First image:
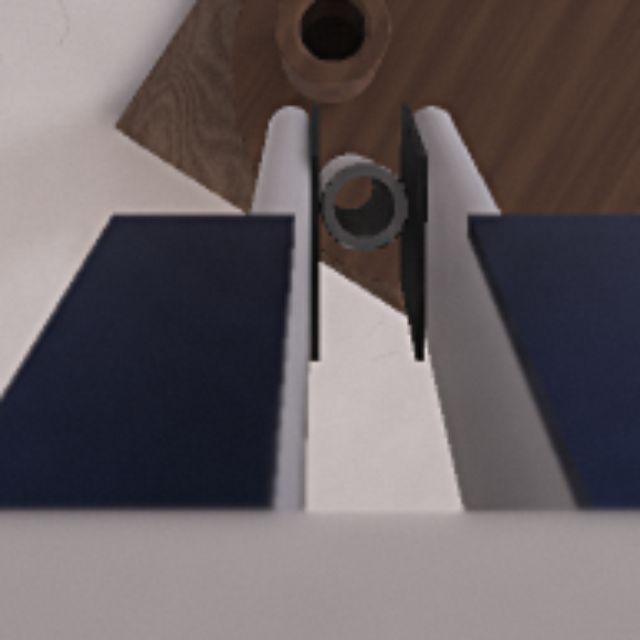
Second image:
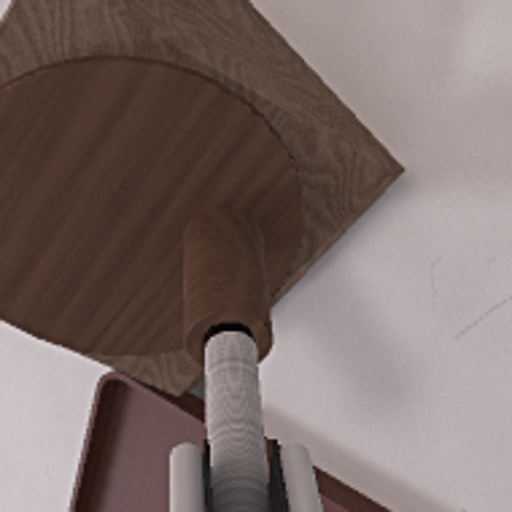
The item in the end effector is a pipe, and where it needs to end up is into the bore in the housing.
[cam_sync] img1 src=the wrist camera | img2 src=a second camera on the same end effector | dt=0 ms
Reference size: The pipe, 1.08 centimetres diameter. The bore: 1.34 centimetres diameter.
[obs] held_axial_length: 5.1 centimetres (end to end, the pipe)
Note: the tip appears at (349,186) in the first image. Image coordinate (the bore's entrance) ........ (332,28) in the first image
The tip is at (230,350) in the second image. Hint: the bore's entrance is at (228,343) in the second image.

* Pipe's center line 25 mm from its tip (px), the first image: (355,195)
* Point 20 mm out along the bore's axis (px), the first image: (334,12)
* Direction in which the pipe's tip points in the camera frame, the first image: [-0.01, 0.07, 1.00]
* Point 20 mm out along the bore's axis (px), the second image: (232,401)
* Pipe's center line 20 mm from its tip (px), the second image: (234,421)
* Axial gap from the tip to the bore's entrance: 33.9 mm
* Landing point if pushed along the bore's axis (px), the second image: (224,248)
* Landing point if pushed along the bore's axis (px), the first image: (345,187)

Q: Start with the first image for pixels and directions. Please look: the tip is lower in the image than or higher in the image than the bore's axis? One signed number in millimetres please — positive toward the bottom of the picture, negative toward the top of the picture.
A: 31.7

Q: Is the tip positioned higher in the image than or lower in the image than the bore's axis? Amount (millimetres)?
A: 31.7 mm lower

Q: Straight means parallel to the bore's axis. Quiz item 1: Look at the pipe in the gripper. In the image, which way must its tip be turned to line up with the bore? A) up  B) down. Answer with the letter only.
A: B
